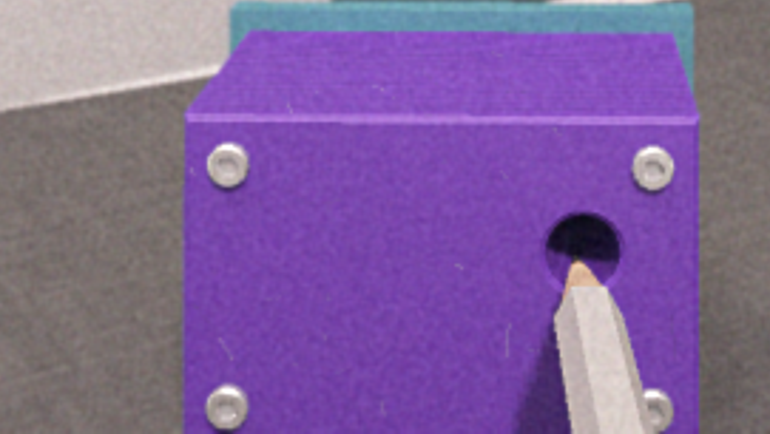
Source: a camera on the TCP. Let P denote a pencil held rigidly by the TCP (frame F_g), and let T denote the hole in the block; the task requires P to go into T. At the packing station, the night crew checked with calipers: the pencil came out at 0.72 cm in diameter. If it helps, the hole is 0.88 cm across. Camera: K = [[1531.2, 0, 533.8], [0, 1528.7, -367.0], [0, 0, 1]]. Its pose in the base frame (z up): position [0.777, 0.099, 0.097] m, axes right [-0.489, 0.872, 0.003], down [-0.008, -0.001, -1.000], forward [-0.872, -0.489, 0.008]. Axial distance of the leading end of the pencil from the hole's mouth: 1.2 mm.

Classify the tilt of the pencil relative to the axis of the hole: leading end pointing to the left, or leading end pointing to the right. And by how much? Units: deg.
4° left
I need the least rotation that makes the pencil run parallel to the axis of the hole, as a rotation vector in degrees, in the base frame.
[-1, 2, -3]
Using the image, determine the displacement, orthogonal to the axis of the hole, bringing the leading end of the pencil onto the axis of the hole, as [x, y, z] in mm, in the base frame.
[-0.4, 0.7, 0.0]
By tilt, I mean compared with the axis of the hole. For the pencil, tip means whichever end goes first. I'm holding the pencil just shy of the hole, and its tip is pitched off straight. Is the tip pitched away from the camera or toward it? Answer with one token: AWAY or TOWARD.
AWAY
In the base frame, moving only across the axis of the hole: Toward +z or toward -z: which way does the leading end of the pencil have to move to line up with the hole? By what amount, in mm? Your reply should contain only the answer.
0.0 mm
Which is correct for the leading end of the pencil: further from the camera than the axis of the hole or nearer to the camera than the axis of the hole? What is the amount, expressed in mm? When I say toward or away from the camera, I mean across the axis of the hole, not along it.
0.1 mm nearer
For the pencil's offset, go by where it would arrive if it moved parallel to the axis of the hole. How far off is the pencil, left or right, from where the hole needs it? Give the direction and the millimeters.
0.8 mm left
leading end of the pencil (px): [575, 258]
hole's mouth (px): [582, 255]
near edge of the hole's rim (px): [580, 217]
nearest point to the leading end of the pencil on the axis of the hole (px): [582, 259]
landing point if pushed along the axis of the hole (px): [575, 254]
